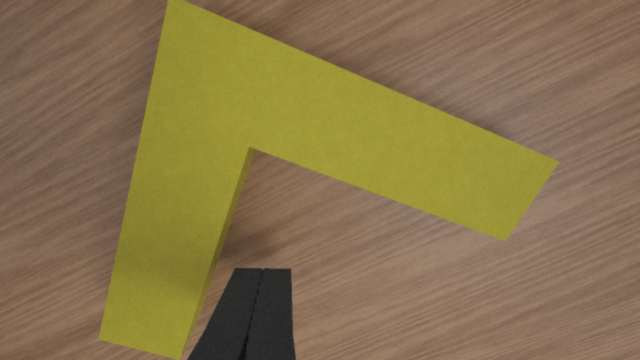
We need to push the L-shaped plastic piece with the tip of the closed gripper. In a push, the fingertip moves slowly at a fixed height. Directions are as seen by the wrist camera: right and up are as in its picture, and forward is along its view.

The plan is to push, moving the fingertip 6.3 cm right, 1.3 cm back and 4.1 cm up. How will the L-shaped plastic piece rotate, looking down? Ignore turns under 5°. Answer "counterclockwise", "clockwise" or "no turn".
counterclockwise
